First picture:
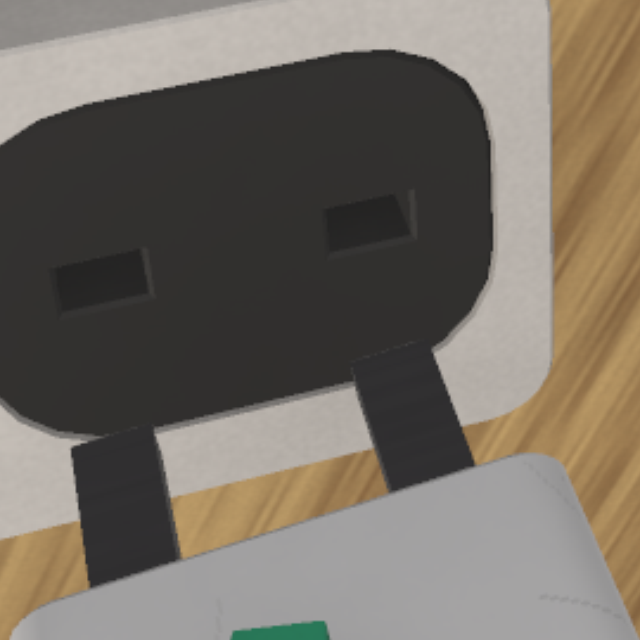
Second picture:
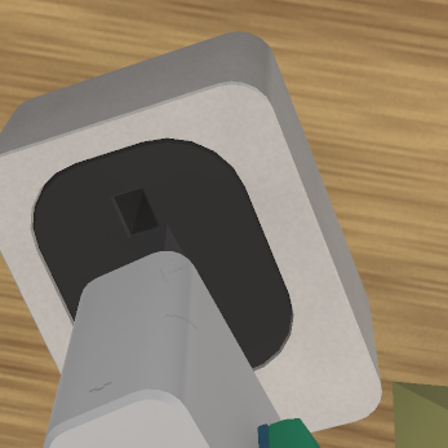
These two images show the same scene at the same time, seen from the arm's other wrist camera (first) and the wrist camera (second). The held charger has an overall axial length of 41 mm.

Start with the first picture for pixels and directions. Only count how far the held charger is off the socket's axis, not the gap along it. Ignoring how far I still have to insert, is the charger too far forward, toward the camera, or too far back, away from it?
It's too far back.
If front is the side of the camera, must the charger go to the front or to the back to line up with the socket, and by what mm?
To the front, 7 mm.
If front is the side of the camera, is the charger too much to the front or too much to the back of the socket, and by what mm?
Too much to the back, 7 mm.
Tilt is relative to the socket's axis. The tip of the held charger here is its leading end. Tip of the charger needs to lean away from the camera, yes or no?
Yes
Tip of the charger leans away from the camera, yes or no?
No
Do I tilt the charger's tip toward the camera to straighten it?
No.
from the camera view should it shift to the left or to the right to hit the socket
to the right
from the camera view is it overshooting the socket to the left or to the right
to the left
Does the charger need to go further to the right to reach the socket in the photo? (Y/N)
Y
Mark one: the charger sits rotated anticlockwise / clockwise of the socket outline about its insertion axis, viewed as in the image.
anticlockwise
